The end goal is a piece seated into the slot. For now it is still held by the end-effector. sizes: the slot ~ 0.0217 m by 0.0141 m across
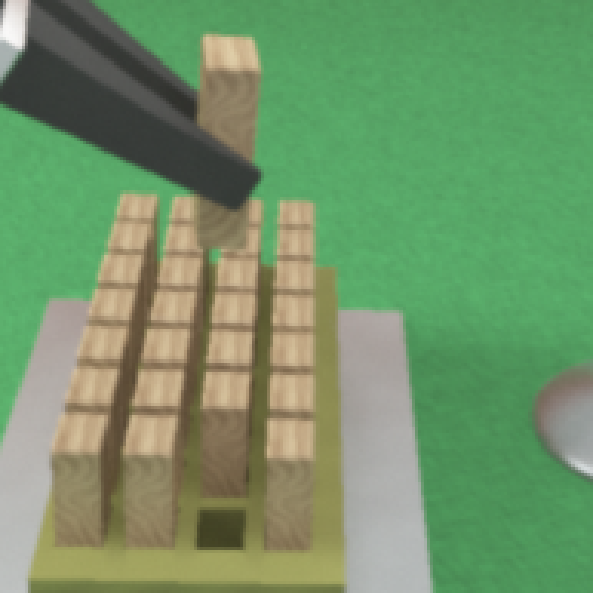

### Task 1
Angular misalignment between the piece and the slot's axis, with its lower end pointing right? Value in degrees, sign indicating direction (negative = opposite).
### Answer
-3

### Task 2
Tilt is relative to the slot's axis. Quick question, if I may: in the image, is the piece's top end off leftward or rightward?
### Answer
It is off 3° rightward.

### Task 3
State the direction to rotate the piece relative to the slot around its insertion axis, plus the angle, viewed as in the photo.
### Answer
clockwise, 7°

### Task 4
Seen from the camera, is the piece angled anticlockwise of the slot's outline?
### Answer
Yes

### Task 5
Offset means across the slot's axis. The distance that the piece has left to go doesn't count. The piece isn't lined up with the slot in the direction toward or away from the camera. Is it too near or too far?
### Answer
Too far

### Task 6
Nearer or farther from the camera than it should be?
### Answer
farther

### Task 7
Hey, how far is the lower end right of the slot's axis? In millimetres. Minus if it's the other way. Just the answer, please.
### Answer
-2

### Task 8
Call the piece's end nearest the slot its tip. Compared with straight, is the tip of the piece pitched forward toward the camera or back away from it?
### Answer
The tip is pitched back away from the camera.

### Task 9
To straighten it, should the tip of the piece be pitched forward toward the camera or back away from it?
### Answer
The tip should be pitched forward toward the camera.

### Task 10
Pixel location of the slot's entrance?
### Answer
[221, 528]

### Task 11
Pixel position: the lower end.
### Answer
[218, 232]

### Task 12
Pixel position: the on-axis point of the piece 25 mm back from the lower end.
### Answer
[224, 148]

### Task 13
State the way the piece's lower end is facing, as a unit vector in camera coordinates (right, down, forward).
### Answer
[-0.14, 0.83, 0.54]

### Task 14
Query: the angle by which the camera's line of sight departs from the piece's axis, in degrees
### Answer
62

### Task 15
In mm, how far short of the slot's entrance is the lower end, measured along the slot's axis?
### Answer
89 mm

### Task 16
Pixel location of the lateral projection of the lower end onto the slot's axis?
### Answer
[223, 251]

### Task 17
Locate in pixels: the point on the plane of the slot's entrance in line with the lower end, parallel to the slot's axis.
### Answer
[215, 504]

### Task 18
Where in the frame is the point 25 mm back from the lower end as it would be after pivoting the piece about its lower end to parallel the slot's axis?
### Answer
[218, 145]
